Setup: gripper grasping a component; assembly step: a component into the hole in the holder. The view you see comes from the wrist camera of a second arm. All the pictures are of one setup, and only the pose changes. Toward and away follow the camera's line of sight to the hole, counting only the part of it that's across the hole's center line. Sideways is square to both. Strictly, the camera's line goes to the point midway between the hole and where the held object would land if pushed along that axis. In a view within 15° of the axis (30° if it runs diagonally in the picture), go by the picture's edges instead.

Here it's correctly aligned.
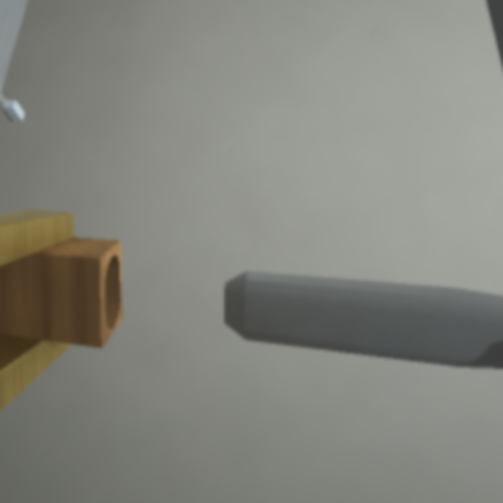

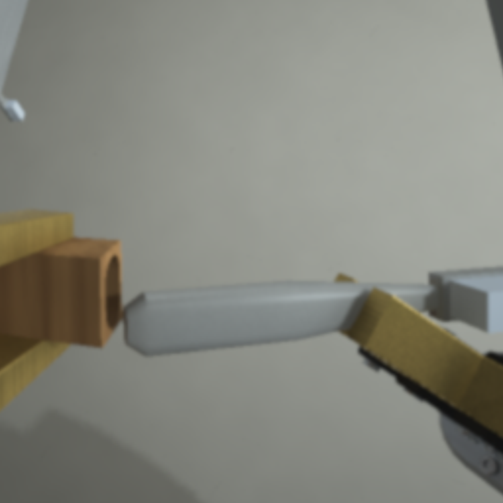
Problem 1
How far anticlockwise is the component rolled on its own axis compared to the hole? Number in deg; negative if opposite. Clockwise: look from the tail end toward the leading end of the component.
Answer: -4
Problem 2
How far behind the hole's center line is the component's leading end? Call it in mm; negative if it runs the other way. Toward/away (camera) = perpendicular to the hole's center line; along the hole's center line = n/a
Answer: 2.8
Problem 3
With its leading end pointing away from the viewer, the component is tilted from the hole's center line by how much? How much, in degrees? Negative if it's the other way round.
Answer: -26
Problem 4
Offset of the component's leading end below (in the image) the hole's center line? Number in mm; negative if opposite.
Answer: 6.4
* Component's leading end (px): (125, 325)
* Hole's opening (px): (113, 291)
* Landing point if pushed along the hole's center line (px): (113, 324)

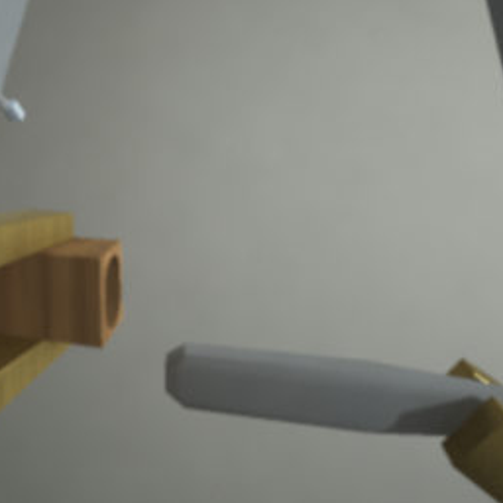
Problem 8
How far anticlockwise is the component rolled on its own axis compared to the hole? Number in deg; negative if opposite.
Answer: 0
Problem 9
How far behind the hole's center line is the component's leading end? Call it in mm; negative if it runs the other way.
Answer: 9.9
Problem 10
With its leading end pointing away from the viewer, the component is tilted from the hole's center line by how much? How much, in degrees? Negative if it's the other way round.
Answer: -3
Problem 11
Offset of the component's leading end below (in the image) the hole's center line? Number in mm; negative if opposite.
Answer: 14.2
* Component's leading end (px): (166, 372)
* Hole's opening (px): (113, 291)
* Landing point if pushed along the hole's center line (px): (117, 364)

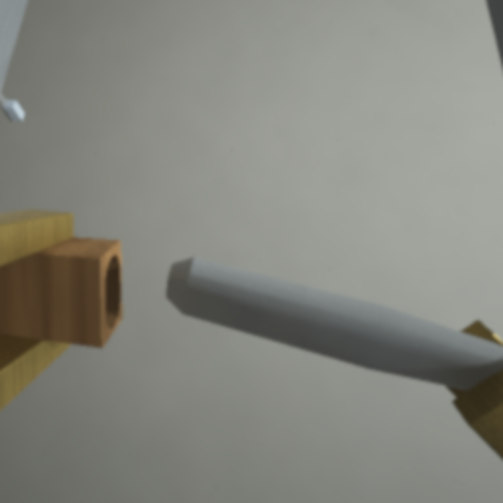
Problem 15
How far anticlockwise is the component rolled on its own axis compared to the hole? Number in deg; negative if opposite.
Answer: 26
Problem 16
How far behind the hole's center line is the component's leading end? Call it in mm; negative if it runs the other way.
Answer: -1.2
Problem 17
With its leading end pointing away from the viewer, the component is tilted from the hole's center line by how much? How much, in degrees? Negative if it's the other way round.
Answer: -5
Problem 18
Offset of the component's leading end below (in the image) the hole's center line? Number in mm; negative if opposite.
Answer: -3.2
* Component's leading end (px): (169, 280)
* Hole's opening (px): (113, 291)
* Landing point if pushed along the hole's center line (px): (113, 275)

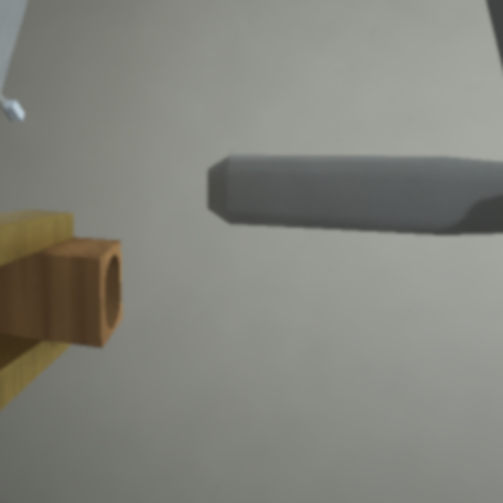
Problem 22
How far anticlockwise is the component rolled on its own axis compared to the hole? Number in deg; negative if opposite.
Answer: 1
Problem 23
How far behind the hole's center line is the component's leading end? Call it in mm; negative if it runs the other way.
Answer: -7.2
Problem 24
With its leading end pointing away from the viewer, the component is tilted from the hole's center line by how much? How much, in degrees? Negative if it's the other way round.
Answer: 0
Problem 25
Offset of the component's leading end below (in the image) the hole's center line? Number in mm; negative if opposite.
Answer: -21.2
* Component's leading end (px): (208, 188)
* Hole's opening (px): (113, 291)
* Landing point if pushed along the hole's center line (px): (109, 185)

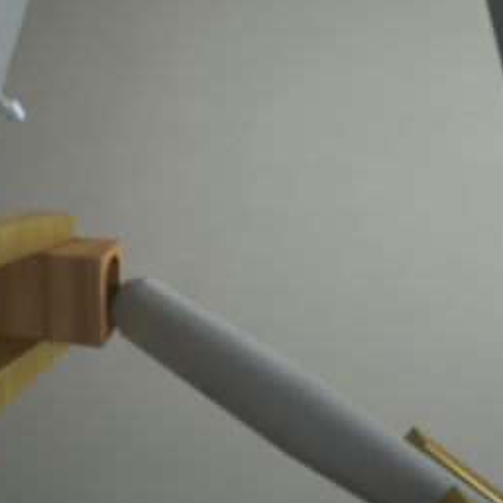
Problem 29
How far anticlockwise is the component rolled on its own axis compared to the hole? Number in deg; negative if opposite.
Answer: -11
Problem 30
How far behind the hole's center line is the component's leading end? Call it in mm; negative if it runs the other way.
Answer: 0.4
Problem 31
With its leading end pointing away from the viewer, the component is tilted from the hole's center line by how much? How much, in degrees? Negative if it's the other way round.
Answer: 9
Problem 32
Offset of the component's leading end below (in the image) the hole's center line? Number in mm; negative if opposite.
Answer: 0.9
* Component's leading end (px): (121, 296)
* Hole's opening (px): (113, 291)
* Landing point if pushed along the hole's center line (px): (113, 295)

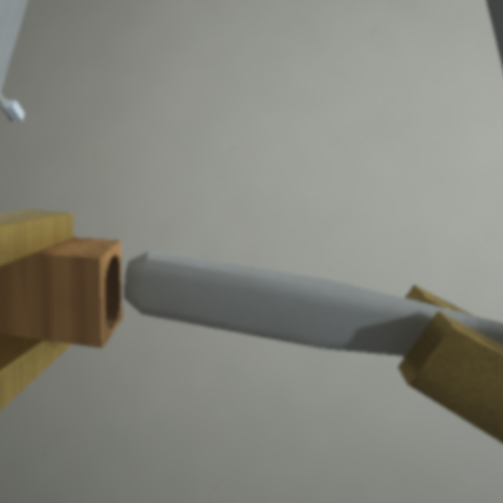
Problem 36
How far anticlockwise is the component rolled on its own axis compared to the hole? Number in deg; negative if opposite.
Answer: 0
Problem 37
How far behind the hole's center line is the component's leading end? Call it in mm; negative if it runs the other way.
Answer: -1.2
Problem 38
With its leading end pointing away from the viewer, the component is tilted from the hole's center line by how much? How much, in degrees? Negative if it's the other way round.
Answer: -7
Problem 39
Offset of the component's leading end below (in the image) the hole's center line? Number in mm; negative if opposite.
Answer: -2.7
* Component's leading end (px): (126, 279)
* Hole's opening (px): (113, 291)
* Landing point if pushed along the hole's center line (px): (112, 277)

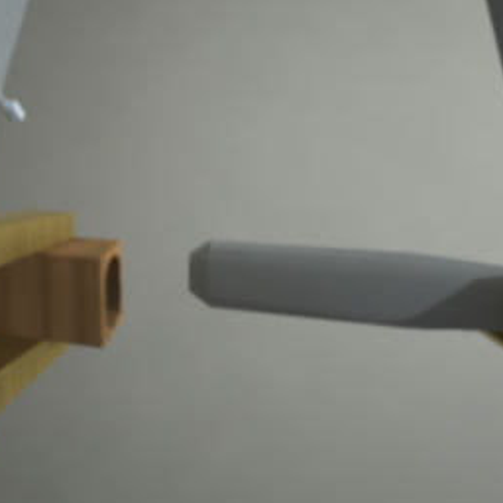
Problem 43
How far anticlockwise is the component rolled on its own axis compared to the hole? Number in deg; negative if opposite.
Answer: 1
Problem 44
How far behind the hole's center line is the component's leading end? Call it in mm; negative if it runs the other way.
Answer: -2.2
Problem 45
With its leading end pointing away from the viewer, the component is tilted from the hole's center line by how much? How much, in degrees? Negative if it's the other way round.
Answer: 0
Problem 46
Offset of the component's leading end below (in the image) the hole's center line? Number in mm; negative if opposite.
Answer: -5.2
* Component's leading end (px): (190, 271)
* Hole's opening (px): (113, 291)
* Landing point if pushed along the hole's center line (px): (112, 264)
